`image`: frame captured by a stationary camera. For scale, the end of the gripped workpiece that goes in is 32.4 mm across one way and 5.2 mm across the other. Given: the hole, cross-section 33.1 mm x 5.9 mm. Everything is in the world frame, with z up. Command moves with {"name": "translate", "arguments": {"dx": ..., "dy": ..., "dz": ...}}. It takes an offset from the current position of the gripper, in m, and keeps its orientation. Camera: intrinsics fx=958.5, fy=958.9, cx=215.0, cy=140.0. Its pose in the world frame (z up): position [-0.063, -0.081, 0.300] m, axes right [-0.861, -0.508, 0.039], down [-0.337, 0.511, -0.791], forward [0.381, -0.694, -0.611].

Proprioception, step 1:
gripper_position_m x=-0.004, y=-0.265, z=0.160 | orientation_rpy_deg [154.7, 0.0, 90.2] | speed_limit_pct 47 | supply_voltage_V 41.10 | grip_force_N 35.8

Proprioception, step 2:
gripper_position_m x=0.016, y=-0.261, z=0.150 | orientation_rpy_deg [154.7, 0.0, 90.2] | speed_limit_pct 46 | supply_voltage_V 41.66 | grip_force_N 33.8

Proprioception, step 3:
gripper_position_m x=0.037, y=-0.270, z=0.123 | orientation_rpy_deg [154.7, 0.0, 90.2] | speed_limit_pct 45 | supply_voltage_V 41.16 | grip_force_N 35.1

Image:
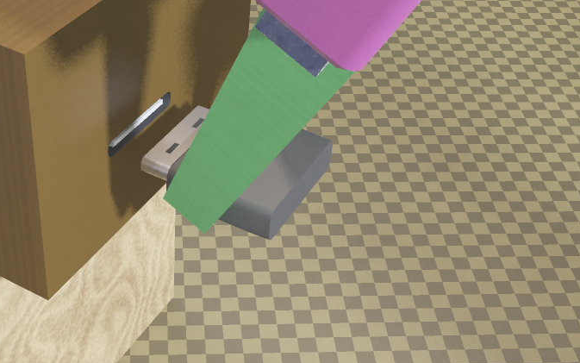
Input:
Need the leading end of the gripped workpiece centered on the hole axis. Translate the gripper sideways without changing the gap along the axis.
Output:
{"name": "translate", "arguments": {"dx": 0.000, "dy": 0.000, "dz": 0.000}}

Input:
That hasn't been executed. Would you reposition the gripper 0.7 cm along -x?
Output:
{"name": "translate", "arguments": {"dx": -0.007, "dy": 0.000, "dz": 0.000}}

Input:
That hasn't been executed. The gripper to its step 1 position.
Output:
{"name": "translate", "arguments": {"dx": -0.041, "dy": 0.005, "dz": 0.037}}
